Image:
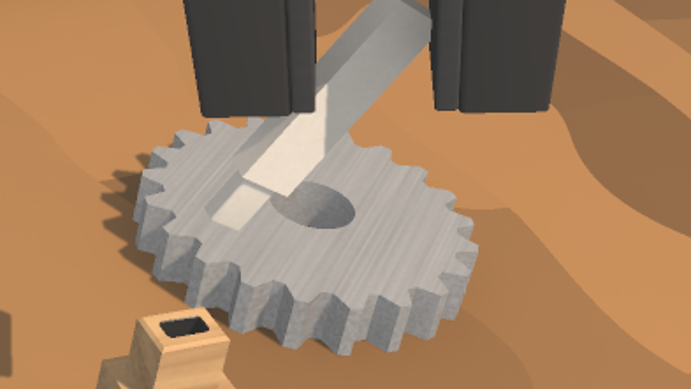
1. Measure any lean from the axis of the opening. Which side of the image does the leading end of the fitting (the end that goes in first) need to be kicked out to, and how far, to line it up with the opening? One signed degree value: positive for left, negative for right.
-27.0°
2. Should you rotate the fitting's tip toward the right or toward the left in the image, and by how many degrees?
Toward the right, 27.0°
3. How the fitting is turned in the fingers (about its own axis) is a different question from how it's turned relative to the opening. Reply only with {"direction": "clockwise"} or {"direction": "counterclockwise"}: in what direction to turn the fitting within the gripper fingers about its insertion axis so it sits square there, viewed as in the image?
{"direction": "clockwise"}
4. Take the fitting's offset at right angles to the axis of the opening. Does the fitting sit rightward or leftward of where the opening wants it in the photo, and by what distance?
Rightward, 1 mm
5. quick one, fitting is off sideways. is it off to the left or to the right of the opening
to the right
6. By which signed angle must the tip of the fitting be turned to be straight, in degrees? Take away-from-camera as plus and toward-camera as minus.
+7.7°
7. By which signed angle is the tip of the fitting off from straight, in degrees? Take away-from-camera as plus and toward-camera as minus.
-7.7°
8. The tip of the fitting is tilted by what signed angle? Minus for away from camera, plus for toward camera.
+7.7°
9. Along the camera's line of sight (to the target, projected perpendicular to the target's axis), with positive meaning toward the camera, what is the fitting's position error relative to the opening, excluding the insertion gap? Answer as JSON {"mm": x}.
{"mm": 2}
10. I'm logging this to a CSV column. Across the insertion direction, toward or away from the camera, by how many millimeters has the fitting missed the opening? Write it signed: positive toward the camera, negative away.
2
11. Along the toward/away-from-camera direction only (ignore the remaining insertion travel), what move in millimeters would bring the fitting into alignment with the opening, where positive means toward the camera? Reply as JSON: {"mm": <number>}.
{"mm": -2}
